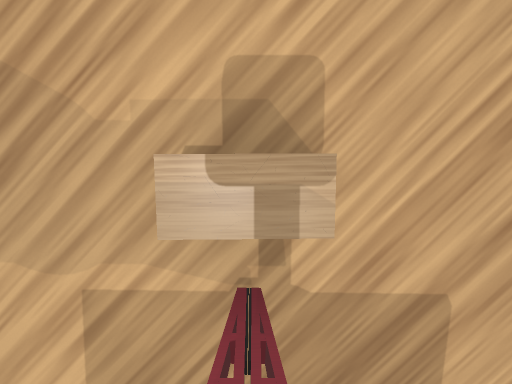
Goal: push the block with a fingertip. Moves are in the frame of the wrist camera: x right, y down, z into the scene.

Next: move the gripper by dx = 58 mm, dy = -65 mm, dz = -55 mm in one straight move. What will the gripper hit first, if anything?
The block
